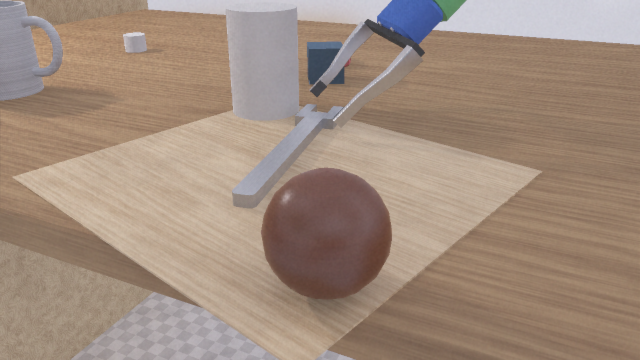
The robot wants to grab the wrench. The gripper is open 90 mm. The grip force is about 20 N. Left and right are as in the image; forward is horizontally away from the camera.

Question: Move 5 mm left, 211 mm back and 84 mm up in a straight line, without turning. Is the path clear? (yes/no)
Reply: yes
